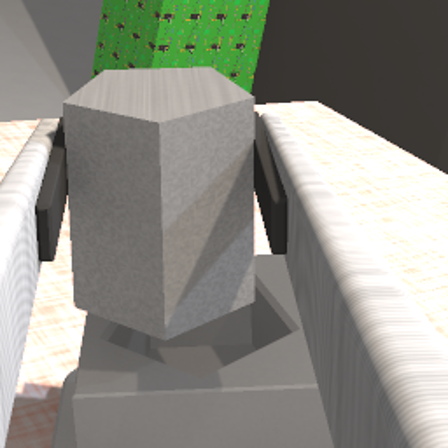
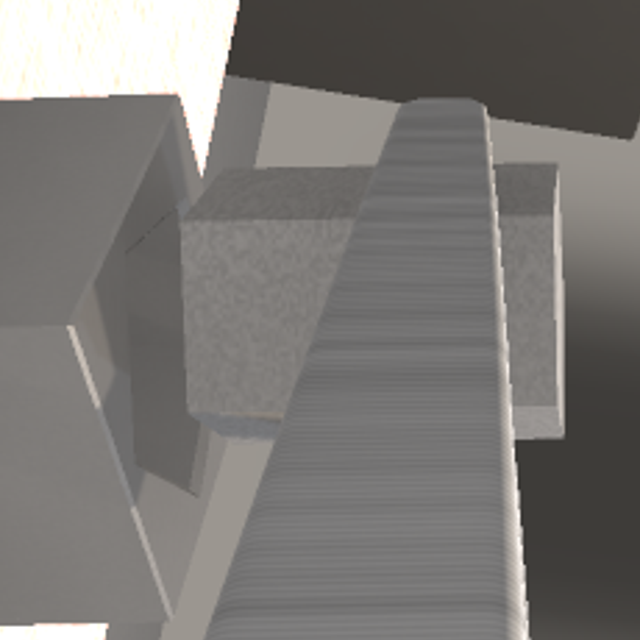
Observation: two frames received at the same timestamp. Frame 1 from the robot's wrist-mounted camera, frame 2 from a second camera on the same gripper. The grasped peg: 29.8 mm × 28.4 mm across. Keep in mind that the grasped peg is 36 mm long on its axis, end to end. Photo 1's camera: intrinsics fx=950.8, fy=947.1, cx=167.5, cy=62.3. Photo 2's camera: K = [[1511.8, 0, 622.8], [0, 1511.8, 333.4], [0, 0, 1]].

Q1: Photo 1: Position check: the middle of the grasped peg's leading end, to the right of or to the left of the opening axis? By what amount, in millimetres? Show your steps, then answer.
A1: Leading end at [163, 289], opening at [198, 315]
Gap along the axis ≈ 5.6 mm
Pushed straight in, it lands at [165, 318]
Its miss has a component of 33.0 px to the left
Scale that way ≈ 5.8 px/mm
Offset = 33.0 / 5.8 = 5.7 mm
=> left, 5.7 mm
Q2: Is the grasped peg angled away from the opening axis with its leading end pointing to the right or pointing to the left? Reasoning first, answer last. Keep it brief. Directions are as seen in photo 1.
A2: Leading end at [163, 289]
30 mm back along its center line: [159, 124]
If it were straight, that would be at [152, 126]
The difference has a component of 6.9 px to the right
At about 6.19 px/mm, that's 6.9 / 6.19 = 1.1 mm
Its tail end leans asin(1.1 / 30) = 2° that way, so its leading end points to the left
=> left
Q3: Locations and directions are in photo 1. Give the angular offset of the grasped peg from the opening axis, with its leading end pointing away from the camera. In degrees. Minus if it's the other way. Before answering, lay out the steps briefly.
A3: If it were straight, the grasped peg would be seen about 59° from end-on
It's seen about 61° from end-on
Its tail end leans 61 - 59 = 2° further from the camera, so its leading end points nearer to the camera
=> -2
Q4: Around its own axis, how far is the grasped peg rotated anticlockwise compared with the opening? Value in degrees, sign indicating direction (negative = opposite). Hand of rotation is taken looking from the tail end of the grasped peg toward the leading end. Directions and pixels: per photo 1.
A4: +2
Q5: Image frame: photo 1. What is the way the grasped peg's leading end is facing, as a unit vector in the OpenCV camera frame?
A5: [0.02, 0.96, 0.27]
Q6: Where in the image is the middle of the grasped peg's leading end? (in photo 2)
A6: [217, 310]
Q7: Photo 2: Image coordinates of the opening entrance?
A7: [177, 351]
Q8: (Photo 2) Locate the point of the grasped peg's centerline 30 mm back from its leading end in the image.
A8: [504, 304]
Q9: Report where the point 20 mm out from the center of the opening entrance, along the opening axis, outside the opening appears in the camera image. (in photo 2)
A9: [362, 345]
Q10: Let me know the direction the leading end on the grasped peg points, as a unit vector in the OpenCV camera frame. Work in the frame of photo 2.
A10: [-1.00, 0.02, -0.01]
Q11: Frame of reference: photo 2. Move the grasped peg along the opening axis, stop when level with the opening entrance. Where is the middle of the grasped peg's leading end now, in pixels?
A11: [163, 311]
